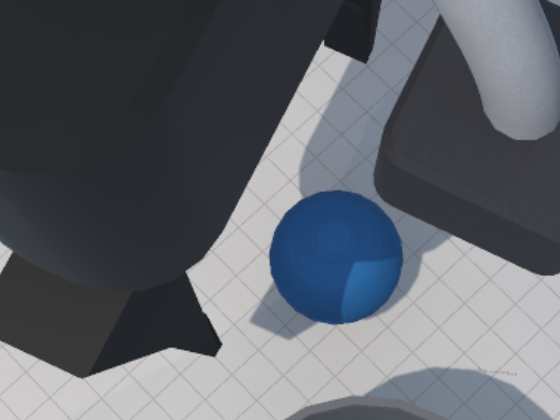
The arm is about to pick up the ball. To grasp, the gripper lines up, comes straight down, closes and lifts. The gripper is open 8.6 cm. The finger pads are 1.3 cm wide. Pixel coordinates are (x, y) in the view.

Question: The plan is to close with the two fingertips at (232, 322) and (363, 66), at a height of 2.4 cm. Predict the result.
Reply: A finger catches its edge, and pushes it aside.
